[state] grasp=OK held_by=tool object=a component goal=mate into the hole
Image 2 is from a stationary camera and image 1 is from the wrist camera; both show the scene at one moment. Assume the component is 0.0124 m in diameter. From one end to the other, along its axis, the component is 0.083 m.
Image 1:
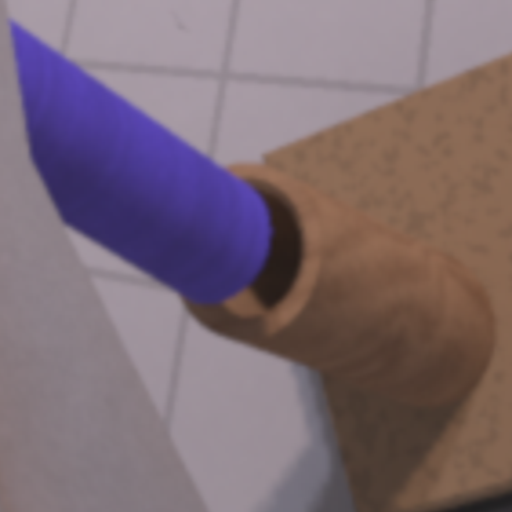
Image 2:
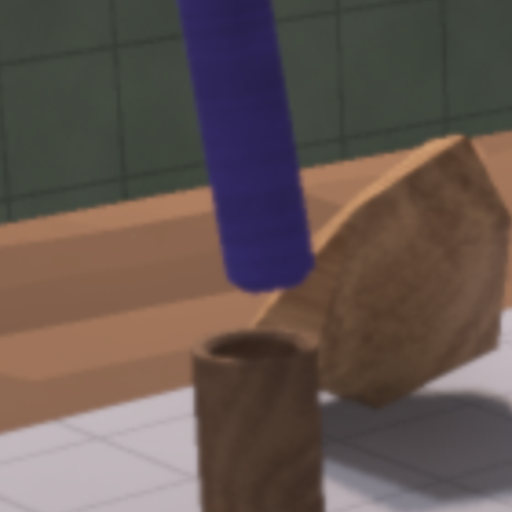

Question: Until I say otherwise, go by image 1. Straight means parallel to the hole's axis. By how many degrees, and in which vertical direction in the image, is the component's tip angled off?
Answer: 6° down
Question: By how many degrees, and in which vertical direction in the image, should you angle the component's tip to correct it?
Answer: 6° up
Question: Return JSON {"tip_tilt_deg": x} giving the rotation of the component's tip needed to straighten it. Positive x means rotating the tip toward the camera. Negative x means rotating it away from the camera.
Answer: {"tip_tilt_deg": -5}
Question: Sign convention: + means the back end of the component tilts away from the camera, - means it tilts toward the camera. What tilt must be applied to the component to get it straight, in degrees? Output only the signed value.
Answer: -5
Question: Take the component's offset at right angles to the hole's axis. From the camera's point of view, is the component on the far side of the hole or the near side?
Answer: The near side
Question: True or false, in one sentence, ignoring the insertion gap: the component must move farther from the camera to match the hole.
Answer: True, it must move farther from the camera.
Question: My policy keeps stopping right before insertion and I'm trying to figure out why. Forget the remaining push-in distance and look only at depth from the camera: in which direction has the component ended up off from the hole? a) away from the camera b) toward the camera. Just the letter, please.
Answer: b
